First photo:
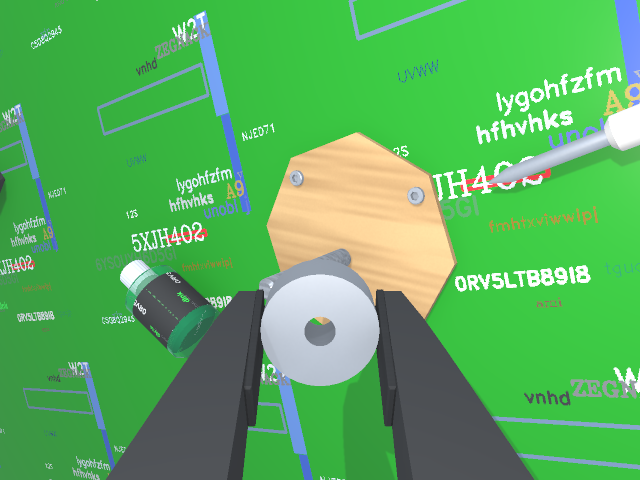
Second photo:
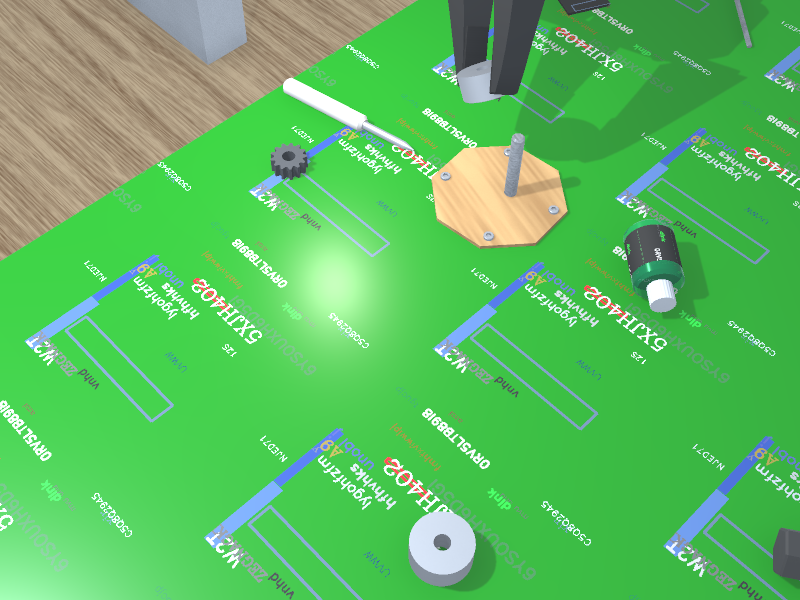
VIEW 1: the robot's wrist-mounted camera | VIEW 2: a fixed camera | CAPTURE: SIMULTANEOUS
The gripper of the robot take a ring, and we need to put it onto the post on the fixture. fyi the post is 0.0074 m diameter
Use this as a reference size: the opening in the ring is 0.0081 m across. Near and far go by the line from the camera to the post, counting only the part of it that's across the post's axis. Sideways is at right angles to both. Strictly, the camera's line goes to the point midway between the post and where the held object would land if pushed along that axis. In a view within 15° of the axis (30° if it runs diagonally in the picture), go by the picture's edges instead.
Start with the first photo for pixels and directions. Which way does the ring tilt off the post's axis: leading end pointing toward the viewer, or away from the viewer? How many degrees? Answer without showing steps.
31 degrees away

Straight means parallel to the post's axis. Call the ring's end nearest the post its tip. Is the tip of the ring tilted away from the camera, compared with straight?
Yes

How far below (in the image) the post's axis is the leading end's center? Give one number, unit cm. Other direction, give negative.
+1.26

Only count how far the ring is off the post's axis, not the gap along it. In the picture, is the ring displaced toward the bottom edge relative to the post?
Yes

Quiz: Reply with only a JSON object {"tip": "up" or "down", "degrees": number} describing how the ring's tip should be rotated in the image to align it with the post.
{"tip": "down", "degrees": 16}

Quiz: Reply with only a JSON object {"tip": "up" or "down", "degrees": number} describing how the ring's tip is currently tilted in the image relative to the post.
{"tip": "up", "degrees": 16}

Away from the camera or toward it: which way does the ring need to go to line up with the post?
away

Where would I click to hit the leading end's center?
(320, 311)

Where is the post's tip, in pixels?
(265, 290)

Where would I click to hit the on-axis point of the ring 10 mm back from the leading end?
(320, 324)

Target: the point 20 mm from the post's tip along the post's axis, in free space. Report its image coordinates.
(222, 308)

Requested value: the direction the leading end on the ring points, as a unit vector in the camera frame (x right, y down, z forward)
[0.00, -0.23, 0.97]

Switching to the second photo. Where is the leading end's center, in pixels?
(490, 93)

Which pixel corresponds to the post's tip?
(518, 136)

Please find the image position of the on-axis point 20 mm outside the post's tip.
(522, 110)

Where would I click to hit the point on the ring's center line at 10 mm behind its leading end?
(485, 76)

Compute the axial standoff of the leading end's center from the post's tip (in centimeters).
0.99

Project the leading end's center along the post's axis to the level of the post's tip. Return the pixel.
(488, 106)

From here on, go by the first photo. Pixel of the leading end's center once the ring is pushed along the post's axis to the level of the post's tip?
(338, 301)

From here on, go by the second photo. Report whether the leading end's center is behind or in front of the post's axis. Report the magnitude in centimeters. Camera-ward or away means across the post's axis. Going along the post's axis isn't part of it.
2.09 cm behind

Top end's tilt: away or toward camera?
away

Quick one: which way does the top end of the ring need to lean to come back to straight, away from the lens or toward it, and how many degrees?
Toward the lens, 28°
